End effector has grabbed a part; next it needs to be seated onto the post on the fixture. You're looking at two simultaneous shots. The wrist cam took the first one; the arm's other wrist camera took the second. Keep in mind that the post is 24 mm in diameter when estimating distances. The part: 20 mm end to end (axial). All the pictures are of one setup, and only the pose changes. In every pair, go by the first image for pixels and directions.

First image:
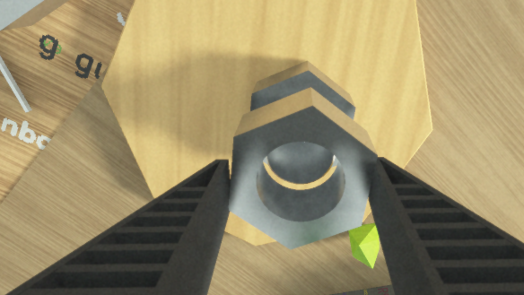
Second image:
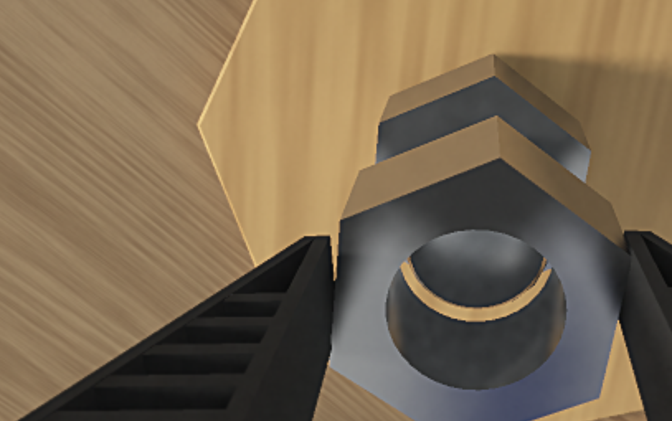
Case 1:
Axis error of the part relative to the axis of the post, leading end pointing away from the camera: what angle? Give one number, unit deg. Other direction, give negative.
0
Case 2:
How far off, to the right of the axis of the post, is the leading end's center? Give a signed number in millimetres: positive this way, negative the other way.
0.1
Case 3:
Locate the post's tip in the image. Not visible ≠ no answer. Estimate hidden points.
(300, 153)

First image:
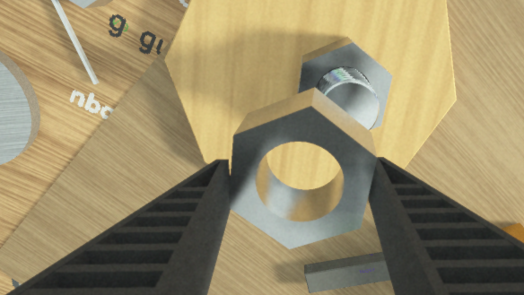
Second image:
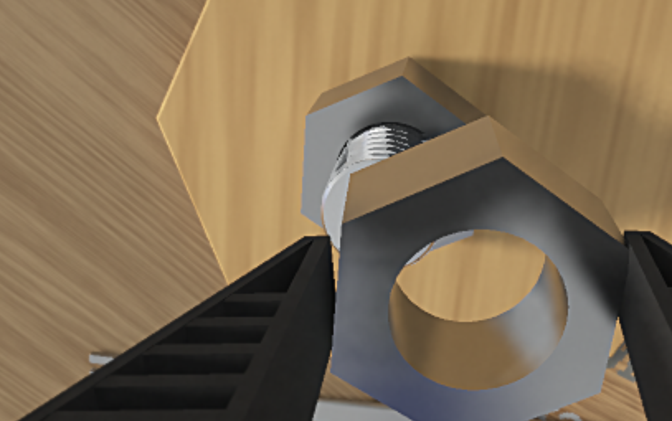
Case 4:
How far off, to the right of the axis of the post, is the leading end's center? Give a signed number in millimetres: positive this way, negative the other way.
-18.0
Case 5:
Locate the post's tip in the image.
(349, 111)
